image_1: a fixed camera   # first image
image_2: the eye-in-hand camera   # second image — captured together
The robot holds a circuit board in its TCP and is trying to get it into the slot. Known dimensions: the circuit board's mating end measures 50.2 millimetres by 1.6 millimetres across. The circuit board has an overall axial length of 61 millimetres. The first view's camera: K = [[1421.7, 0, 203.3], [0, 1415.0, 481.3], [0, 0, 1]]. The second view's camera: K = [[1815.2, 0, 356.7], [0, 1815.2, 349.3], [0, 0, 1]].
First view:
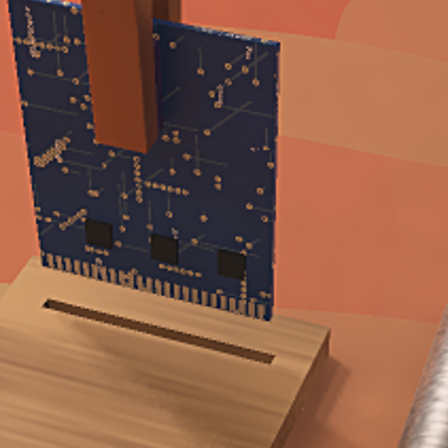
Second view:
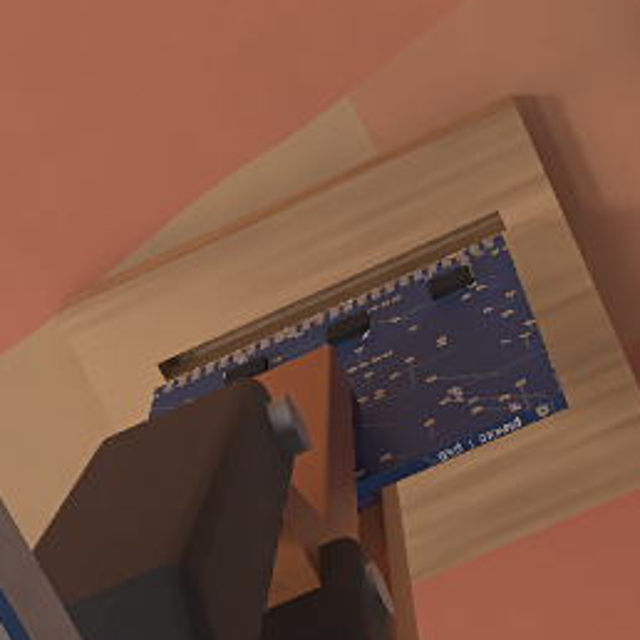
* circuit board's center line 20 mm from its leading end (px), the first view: [150, 212]
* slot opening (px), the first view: [156, 330]
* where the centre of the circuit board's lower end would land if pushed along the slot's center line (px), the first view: [157, 329]
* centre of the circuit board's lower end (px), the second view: [328, 316]
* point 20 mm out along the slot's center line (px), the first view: [152, 255]
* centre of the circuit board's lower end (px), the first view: [155, 291]
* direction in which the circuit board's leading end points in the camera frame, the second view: [-0.02, -0.32, 0.95]
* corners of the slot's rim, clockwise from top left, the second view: [156, 364], [498, 210], [506, 229], [166, 382]
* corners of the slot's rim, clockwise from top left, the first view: [47, 298], [275, 355], [270, 364], [41, 307]
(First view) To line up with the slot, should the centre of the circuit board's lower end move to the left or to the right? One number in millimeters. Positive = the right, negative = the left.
0
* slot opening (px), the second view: [329, 297]
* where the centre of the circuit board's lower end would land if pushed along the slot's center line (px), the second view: [328, 294]
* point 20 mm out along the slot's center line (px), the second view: [330, 342]
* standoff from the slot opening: 10 mm
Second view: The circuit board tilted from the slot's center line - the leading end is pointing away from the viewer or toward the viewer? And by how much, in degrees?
0°
